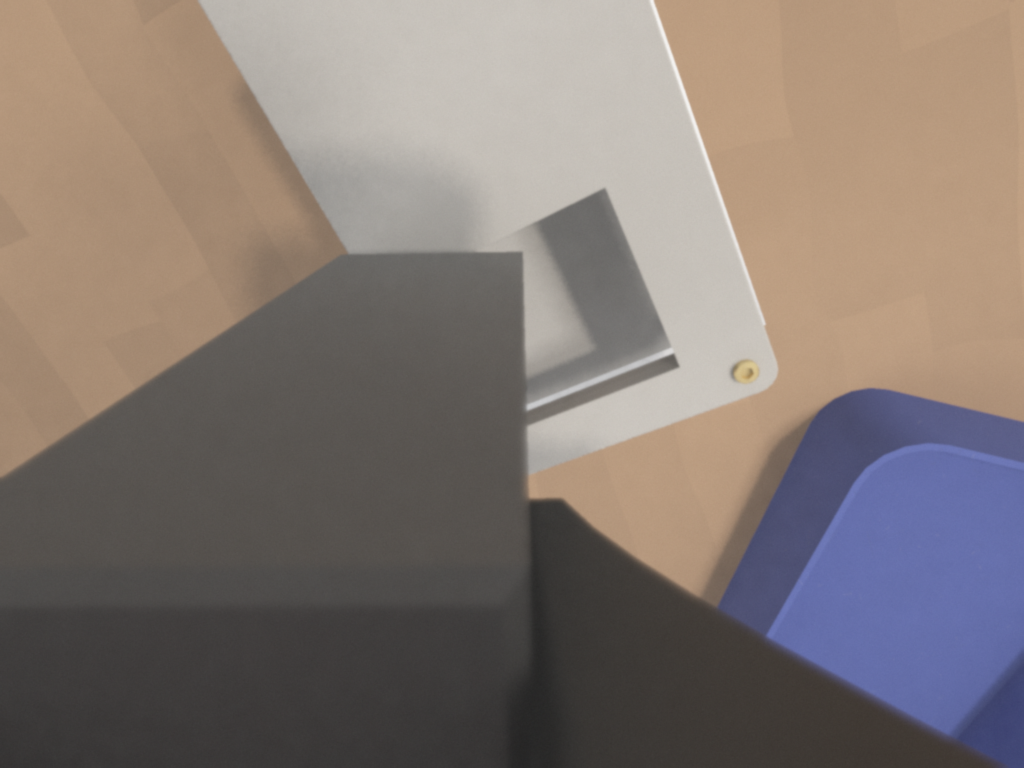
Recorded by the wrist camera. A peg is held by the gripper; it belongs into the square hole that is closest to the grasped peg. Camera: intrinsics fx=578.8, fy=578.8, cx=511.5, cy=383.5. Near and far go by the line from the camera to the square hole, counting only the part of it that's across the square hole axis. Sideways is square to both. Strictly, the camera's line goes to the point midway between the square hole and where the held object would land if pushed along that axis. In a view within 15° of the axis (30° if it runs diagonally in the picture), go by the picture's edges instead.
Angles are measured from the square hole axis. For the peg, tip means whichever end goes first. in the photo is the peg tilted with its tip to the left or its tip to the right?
left

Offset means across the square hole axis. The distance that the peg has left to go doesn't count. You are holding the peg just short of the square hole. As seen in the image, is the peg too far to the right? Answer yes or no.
No

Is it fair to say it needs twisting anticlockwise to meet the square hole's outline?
Yes

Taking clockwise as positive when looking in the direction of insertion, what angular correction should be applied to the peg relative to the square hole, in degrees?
-26°

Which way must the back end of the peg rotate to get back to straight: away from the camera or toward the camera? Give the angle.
Away from the camera, 4°

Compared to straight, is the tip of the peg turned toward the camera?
No

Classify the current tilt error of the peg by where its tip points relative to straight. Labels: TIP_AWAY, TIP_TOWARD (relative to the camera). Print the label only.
TIP_AWAY

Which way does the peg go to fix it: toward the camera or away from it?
Toward the camera, 10 mm.

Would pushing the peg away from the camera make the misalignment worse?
Yes
